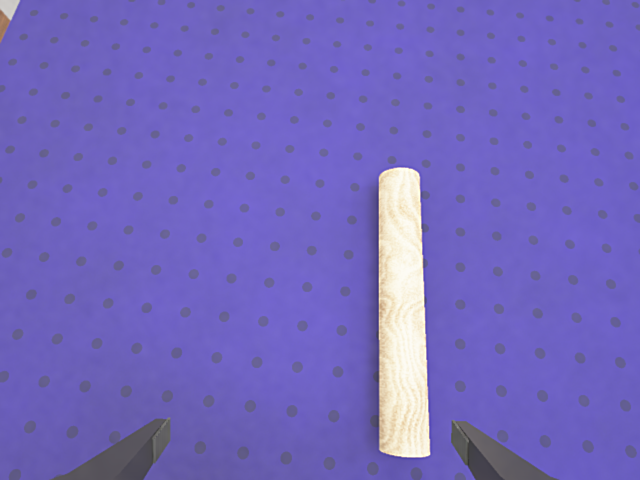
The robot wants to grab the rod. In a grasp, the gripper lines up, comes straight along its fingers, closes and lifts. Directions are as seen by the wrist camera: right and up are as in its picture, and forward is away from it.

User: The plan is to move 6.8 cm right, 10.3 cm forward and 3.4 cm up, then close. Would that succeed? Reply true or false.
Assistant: true

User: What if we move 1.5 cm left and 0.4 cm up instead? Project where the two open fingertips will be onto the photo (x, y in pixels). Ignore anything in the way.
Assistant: [130, 417] and [411, 420]

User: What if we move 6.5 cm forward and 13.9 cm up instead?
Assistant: [217, 110] and [410, 114]

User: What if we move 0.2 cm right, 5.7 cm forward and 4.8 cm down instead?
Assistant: [217, 468] and [418, 469]

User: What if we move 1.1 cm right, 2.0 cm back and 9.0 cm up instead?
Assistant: [182, 177] and [506, 183]
